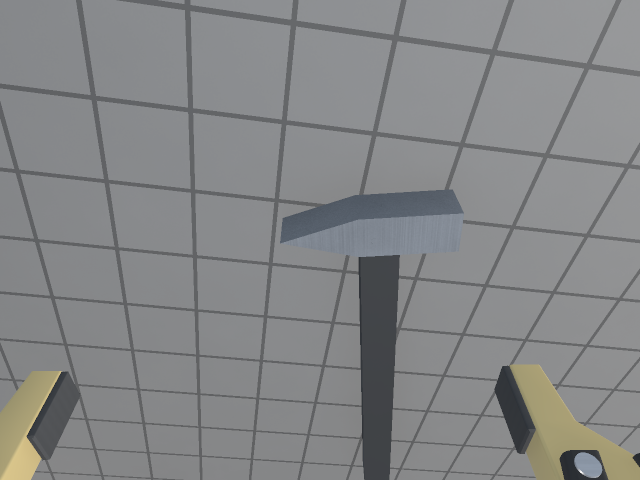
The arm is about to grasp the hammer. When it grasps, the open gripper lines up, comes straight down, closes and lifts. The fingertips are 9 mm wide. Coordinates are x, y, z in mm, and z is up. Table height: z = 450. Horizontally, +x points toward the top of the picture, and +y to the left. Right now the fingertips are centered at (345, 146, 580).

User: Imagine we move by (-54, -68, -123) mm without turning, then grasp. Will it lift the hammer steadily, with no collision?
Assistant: Yes.

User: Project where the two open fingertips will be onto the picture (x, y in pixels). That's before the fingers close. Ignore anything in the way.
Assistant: (337, 247) and (528, 245)

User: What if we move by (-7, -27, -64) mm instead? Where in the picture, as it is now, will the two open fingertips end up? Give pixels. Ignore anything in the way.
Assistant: (232, 243) and (511, 240)

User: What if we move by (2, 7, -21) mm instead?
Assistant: (77, 314) and (447, 309)
